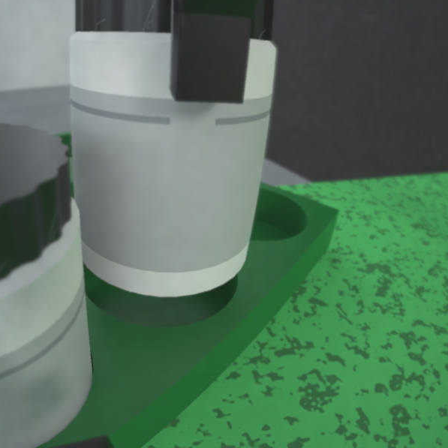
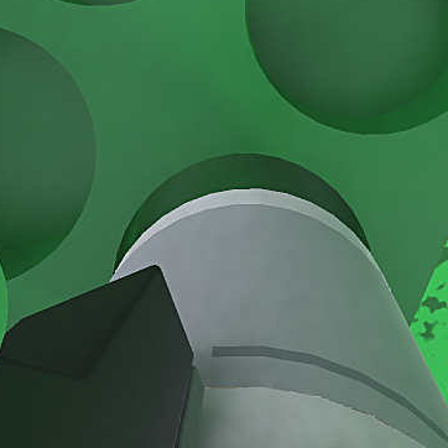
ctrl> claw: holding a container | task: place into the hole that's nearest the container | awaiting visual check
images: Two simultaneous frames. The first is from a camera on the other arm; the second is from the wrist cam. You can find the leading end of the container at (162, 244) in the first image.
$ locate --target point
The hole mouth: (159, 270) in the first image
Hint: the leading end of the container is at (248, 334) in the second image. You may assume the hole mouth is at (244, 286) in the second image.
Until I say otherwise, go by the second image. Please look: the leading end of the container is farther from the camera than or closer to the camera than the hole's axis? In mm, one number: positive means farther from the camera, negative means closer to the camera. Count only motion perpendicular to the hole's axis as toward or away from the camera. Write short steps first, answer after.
The second image: leading end at (248, 334), hole at (244, 286)
The first image: leading end at (162, 244), hole at (159, 270)
Let g be the gap along the axis, d the offset away from the second image's camera, and s the offset to the right in the second image
s ≈ 1.4 mm
In the second image it looks 8.3 mm out along the axis: 0.45 g + 0.89 d - 0.01 s = 8.3
In the first image it looks 9.0 mm out along the axis: 0.79 g - 0.58 d - 0.19 s = 9.0
Solving: g = 13.6 mm, d = 2.5 mm
So: 2.5
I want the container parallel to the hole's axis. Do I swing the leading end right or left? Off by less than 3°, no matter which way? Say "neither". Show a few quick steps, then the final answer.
Leading end at (248, 334)
20 mm back along its center line: (245, 411)
If it were straight, that would be at (245, 411)
The difference has a component of 0.0 px left
At about 6.2 px/mm, that's 0.0 / 6.2 = 0.0 mm
Its back end leans asin(0.0 / 20) = 0° that way
So: neither
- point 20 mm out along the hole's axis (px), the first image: (162, 224)
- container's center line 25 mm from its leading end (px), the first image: (166, 179)
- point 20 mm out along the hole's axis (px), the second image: (241, 342)
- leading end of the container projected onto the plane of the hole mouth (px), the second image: (249, 298)
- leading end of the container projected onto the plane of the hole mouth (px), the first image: (160, 274)
